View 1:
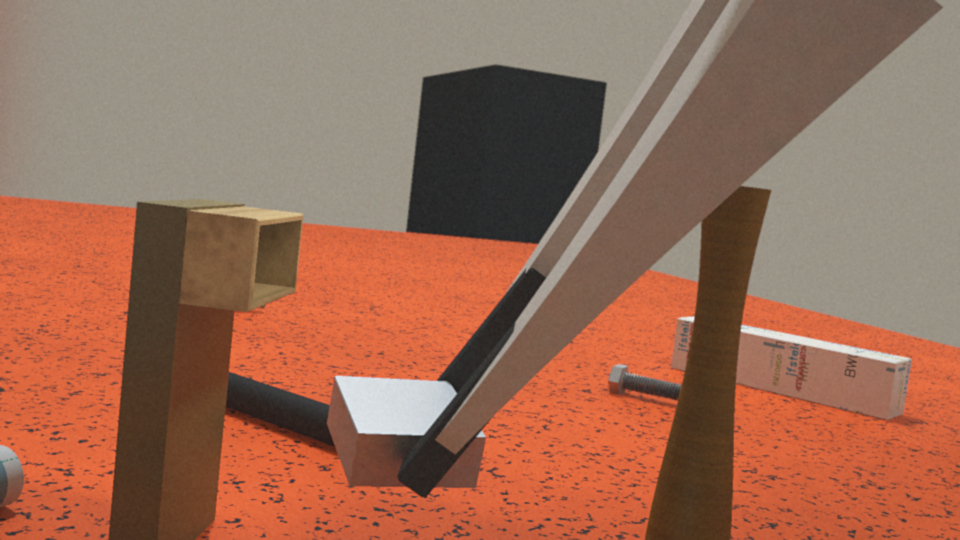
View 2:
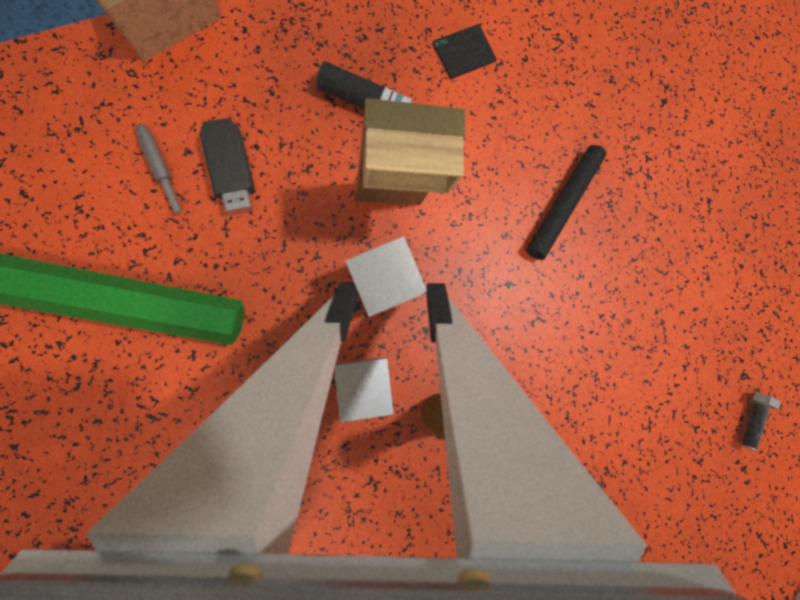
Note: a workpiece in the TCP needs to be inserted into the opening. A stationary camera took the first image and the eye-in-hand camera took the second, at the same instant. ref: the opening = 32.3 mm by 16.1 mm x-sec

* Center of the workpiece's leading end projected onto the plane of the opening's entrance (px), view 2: [376, 207]

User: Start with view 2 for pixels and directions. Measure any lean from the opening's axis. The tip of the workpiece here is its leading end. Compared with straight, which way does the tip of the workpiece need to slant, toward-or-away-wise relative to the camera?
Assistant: Away from the camera

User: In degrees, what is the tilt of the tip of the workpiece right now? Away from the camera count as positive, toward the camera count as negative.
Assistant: -4°
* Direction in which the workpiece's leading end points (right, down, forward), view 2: [-0.39, -0.92, 0.00]

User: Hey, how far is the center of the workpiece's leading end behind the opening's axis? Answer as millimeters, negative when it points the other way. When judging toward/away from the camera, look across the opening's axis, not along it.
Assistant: 30.9
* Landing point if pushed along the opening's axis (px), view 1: [250, 415]
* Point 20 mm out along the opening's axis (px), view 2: [410, 234]
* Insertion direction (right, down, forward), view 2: [0.01, -1.00, 0.08]

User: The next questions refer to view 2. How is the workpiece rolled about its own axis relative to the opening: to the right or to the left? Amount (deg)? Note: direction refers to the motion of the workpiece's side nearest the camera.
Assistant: 10° left
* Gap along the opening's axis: 19.5 mm
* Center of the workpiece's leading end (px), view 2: [375, 249]
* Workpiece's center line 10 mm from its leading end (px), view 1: [387, 429]
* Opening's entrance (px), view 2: [410, 182]
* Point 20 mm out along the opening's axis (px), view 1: [368, 270]
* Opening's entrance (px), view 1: [278, 259]
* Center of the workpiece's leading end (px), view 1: [341, 428]
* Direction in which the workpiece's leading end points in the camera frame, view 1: [-0.94, -0.09, -0.33]
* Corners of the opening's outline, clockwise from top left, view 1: [259, 225], [301, 219], [295, 287], [252, 304]

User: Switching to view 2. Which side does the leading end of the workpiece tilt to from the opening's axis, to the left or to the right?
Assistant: Left

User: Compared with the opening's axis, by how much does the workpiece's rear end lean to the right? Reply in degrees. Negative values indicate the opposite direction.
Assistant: 23
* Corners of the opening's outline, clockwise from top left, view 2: [369, 169], [458, 176], [446, 192], [366, 187]
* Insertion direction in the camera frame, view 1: [-0.99, -0.12, 0.08]

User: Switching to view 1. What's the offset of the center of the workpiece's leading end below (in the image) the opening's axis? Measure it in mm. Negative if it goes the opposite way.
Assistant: 33.8
